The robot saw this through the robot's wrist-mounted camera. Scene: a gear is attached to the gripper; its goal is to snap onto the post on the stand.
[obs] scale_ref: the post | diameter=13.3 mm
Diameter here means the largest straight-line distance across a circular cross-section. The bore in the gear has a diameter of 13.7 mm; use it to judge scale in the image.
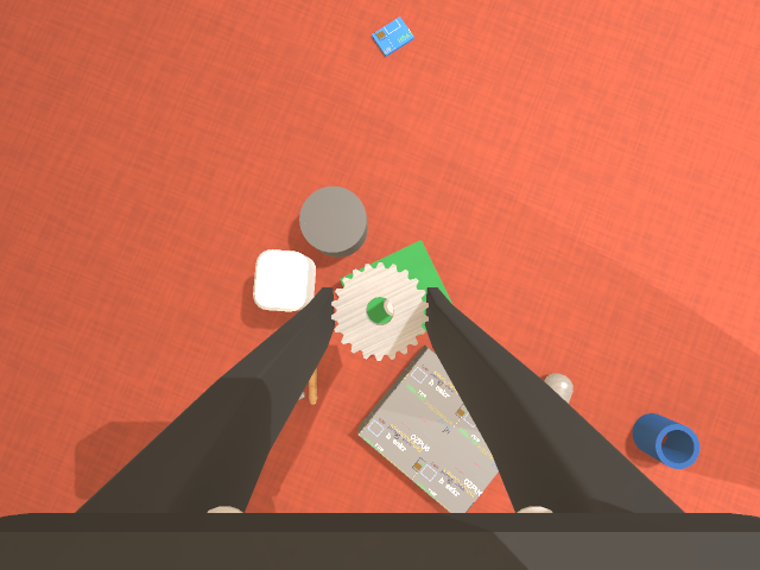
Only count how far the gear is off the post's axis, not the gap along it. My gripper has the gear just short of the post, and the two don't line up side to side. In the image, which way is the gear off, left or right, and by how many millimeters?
Left, 9.4 mm
